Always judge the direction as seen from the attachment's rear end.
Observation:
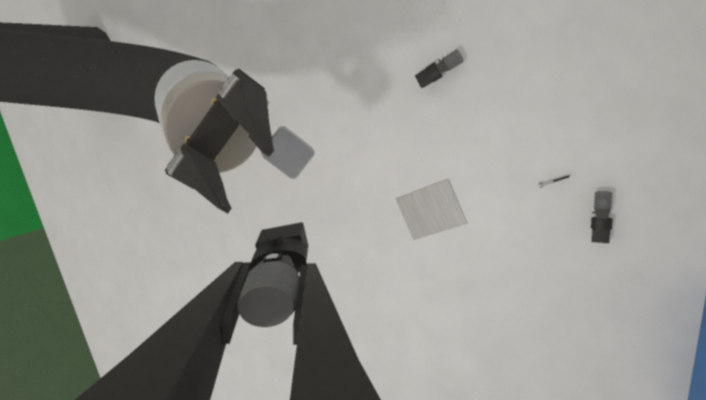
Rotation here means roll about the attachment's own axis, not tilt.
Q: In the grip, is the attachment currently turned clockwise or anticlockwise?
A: anticlockwise
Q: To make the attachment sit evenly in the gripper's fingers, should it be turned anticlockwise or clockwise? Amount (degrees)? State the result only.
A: 13° clockwise
